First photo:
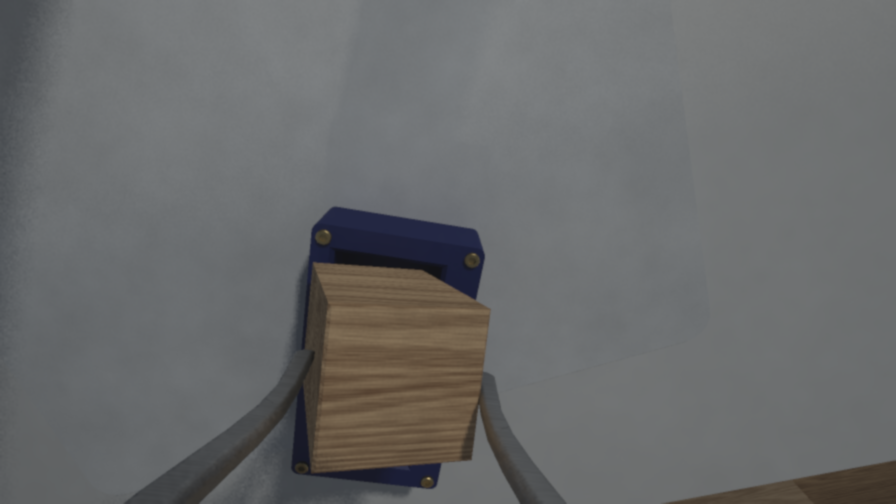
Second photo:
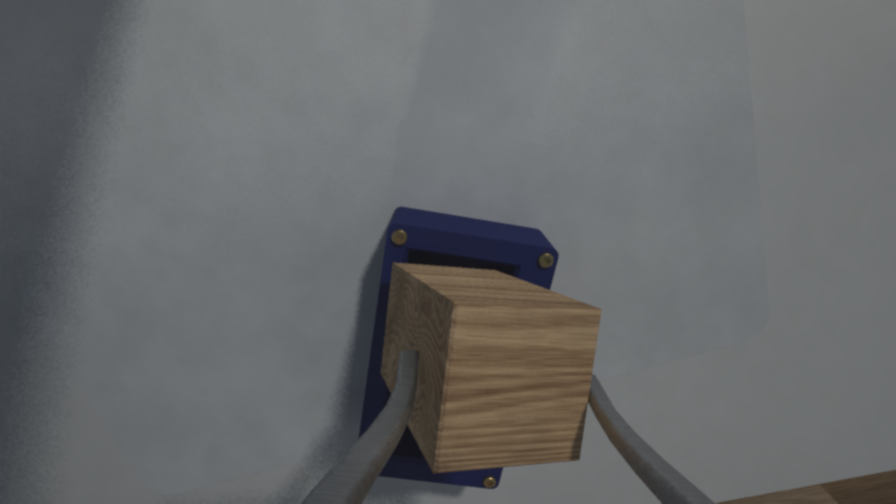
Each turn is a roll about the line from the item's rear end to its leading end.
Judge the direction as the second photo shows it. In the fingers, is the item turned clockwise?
No
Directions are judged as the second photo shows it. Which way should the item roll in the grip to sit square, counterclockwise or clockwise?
Clockwise
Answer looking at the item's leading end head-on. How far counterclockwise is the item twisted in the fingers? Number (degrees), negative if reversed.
-2
